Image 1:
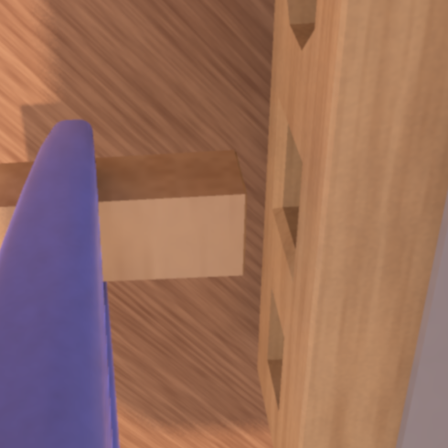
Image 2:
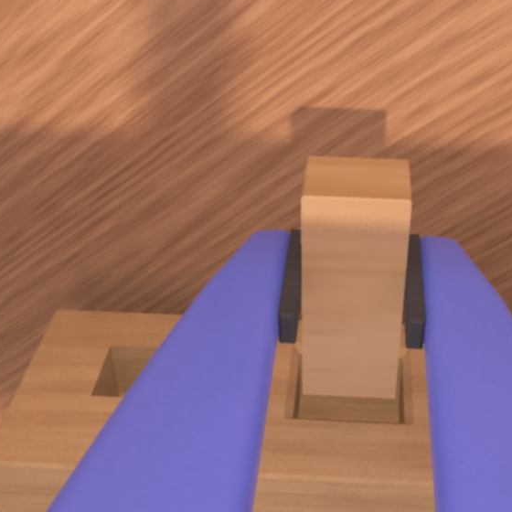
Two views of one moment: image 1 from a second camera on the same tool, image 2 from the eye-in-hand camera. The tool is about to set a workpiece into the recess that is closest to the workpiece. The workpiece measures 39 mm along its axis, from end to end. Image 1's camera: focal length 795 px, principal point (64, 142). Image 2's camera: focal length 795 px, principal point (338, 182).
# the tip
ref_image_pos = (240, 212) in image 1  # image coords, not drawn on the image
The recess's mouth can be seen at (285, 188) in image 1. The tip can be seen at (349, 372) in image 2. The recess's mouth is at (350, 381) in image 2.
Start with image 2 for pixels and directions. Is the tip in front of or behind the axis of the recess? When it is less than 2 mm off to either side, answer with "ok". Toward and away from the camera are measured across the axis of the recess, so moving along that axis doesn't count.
in front
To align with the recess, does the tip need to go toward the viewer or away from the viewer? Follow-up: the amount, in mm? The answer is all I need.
5 mm away
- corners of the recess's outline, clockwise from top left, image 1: (279, 109), (299, 165), (291, 269), (273, 207)
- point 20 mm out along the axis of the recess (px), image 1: (155, 195)
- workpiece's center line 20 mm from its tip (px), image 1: (107, 218)
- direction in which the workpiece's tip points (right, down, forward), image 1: [0.99, -0.06, -0.09]
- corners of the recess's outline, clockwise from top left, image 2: (299, 348), (402, 352), (405, 417), (292, 412)
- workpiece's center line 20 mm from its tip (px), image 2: (353, 281)
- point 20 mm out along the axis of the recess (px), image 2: (353, 297)
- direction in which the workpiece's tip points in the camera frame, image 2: [-0.02, 0.84, 0.55]
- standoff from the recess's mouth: 8 mm
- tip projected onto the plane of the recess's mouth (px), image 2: (348, 403)
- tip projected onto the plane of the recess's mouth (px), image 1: (292, 209)
